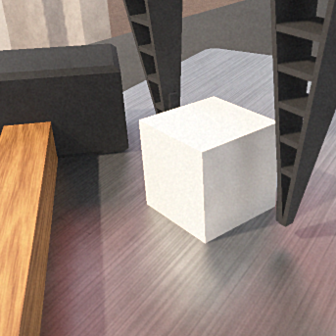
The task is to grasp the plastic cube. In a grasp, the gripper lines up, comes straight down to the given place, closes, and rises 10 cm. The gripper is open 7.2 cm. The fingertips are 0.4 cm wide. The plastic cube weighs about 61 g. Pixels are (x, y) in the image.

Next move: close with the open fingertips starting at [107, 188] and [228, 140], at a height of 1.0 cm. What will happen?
The fingers miss it, and close on air.
